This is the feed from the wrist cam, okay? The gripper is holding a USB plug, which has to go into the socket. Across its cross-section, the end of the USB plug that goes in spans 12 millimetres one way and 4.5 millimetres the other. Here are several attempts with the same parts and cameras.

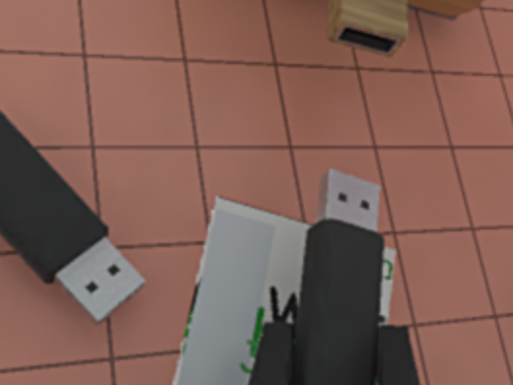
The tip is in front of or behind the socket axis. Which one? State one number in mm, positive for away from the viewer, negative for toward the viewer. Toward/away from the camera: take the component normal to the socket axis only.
7.2
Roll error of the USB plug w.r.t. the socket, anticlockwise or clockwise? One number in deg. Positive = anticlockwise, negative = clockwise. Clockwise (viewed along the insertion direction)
-7
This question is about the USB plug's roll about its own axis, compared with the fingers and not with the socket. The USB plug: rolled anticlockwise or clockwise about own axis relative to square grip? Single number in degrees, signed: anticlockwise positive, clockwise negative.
-29
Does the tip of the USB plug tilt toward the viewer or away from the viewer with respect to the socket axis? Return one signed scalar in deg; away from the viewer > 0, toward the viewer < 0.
2
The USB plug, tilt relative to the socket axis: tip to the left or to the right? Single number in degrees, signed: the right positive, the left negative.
4
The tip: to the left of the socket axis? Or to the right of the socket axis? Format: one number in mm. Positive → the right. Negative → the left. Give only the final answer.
-3.3
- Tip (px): (350, 180)
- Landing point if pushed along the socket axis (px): (352, 59)
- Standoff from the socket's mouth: 30.2 mm

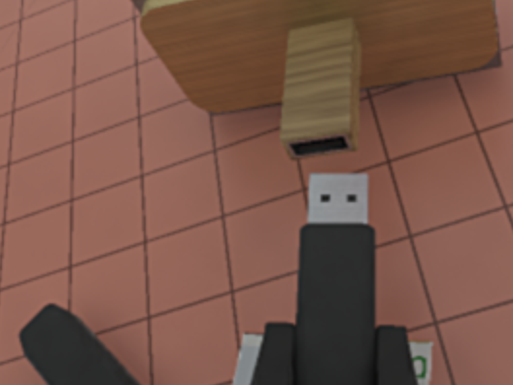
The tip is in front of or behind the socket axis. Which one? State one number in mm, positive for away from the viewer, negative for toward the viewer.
-1.3
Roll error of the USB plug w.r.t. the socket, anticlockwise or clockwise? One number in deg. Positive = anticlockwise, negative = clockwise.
-15
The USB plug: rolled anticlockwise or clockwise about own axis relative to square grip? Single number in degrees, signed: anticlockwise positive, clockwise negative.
1
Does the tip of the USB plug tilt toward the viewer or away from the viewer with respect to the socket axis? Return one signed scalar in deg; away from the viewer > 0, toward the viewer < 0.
-7
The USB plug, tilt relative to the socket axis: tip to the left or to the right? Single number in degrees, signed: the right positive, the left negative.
-1
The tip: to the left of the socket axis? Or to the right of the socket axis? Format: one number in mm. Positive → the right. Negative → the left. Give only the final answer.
4.5
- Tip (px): (338, 178)
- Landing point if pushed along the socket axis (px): (340, 143)
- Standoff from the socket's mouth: 8.9 mm

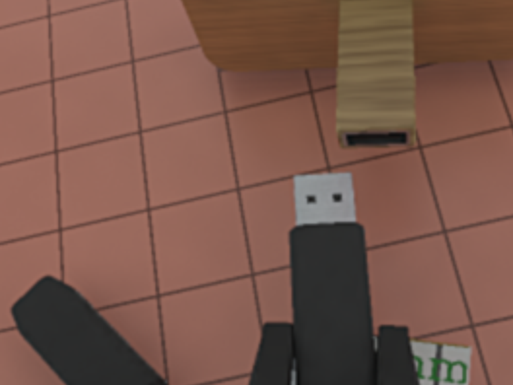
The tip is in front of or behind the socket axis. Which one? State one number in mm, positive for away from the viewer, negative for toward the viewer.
6.1
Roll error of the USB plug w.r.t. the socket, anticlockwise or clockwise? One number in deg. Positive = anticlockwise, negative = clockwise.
-6
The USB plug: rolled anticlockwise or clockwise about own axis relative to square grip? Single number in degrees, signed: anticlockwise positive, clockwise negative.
0
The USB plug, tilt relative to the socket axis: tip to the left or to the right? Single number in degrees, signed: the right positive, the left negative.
-5
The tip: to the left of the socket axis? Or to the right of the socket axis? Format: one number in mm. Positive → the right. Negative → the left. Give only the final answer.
-10.8
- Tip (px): (322, 178)
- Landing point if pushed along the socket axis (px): (323, 152)
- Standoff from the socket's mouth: 6.0 mm

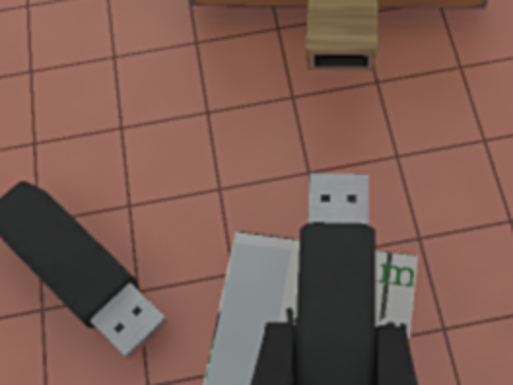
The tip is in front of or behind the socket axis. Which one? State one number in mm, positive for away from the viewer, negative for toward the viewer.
0.0
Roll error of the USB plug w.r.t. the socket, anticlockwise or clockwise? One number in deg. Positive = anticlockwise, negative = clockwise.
0
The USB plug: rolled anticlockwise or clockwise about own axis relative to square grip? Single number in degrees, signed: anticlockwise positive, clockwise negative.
0
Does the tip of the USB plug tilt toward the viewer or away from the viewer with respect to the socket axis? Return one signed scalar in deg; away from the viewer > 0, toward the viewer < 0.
0
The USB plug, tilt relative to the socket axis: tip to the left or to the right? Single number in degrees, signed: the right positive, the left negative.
0
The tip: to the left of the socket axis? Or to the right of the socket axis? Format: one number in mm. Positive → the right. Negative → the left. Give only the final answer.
0.0
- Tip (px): (338, 178)
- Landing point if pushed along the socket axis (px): (341, 60)
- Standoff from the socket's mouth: 29.2 mm

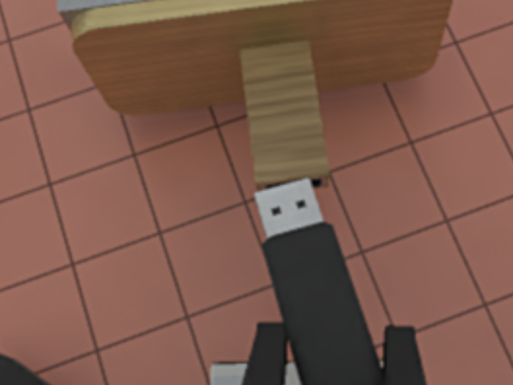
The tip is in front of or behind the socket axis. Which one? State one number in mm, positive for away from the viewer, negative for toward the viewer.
-1.8
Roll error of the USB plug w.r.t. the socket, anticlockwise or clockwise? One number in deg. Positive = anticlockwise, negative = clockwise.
0
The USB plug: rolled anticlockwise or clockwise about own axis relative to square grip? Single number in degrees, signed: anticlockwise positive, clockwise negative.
2
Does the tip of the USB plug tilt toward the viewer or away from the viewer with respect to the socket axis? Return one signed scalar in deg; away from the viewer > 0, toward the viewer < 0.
10
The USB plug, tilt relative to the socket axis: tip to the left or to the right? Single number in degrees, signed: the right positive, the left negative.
-9
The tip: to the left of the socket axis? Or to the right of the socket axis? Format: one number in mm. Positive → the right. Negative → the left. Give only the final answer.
-2.5
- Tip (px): (282, 190)
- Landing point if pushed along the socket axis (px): (281, 184)
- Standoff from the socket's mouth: 1.3 mm

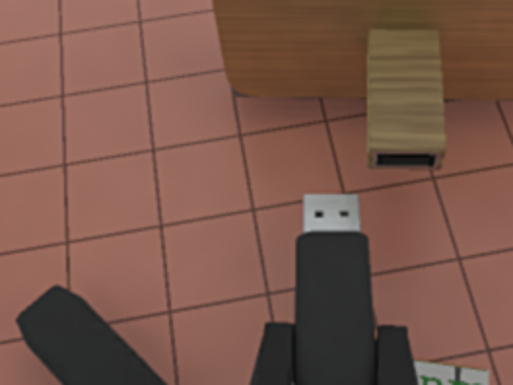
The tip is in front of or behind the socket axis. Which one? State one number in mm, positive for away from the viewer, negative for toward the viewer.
9.8
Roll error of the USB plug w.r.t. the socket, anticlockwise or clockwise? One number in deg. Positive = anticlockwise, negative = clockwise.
0
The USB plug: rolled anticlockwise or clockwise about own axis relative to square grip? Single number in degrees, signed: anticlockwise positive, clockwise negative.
0
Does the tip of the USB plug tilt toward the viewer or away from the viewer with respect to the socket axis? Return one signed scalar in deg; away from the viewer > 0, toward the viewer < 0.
10
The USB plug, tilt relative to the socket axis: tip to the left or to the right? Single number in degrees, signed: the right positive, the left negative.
-3
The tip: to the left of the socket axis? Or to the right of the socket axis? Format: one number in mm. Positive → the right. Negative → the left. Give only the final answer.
-15.9
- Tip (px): (331, 200)
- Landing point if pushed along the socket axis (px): (331, 185)
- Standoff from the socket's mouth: 3.9 mm

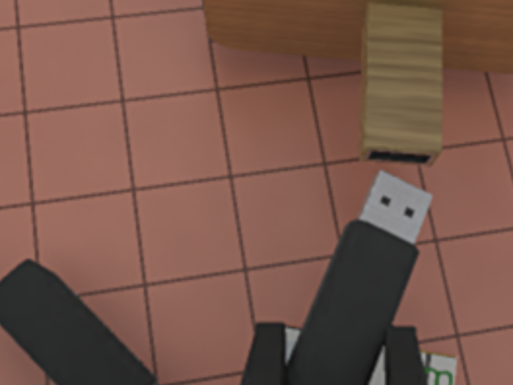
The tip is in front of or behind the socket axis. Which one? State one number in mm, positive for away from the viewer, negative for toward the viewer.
2.2
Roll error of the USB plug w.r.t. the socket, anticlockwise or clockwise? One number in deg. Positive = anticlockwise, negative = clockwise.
-8
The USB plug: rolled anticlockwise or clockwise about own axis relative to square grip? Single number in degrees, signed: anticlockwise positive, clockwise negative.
-16
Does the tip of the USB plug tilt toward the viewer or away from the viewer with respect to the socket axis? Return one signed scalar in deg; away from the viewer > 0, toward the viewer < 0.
5
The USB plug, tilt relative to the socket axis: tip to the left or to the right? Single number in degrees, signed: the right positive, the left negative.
19
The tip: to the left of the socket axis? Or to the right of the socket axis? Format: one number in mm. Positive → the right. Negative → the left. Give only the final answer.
0.9
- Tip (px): (403, 184)
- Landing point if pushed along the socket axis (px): (403, 161)
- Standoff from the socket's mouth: 5.2 mm

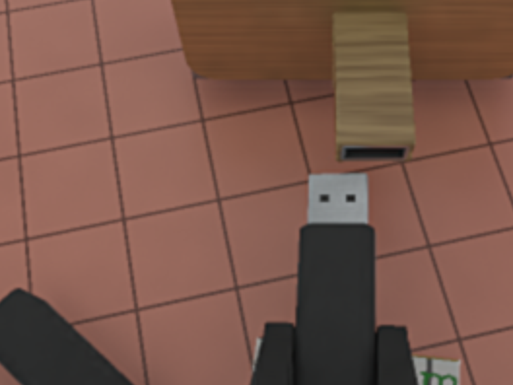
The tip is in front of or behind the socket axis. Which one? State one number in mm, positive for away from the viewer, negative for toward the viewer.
4.9
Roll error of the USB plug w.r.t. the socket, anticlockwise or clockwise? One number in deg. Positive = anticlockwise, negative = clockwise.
6
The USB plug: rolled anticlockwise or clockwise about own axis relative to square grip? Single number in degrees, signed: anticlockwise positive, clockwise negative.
4
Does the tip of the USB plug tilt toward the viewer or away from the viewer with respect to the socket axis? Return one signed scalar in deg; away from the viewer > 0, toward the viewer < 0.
-1
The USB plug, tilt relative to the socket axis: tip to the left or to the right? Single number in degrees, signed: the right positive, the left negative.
2
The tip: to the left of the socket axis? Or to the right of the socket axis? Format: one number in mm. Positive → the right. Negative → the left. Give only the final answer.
-7.5
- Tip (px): (338, 178)
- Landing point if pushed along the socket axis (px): (338, 166)
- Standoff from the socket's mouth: 2.8 mm
